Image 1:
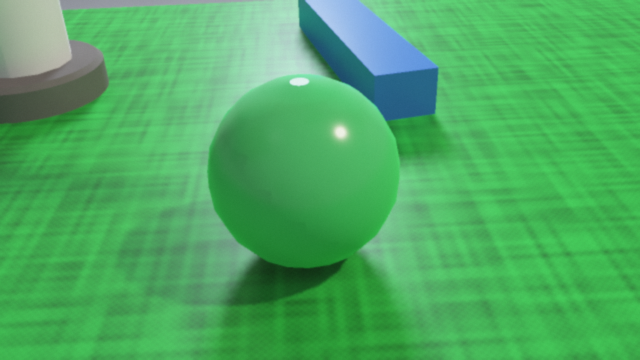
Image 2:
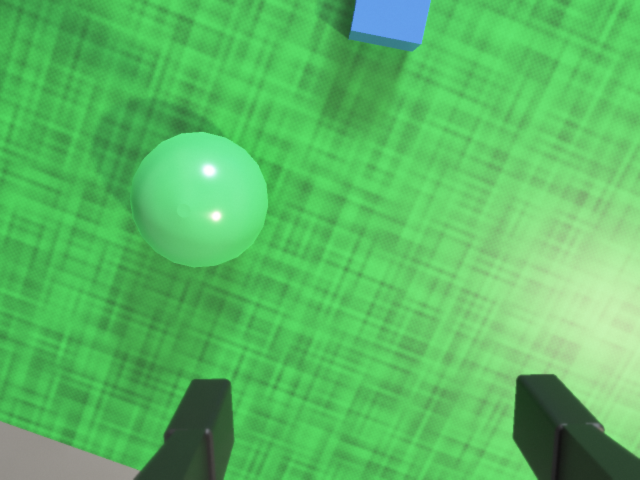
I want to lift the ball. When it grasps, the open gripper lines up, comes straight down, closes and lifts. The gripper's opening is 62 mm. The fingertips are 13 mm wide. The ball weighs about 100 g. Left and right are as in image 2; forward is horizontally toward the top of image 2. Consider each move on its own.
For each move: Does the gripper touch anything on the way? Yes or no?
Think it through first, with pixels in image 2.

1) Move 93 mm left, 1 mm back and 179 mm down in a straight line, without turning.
Path of the gripper's tip: (373, 409) to (175, 242)
Height above the table: 197 mm to 19 mm
After 170 mm, a finger hits the ball at (250, 238).
Answer: Yes

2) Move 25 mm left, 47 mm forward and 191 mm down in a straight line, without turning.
Path of the gripper's tip: (373, 409) to (298, 154)
Height above the table: 197 mm to 7 mm
After 139 mm, a finger hits the ball at (224, 206).
Answer: Yes
